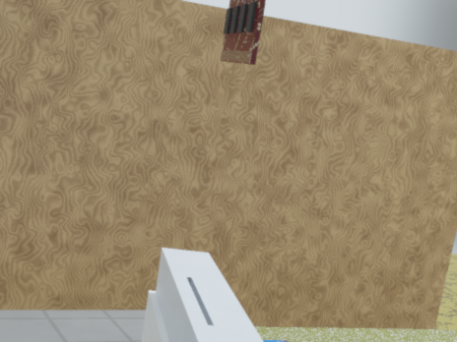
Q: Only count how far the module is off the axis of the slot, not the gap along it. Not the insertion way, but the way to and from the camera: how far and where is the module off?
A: 7.6 mm too far from the camera
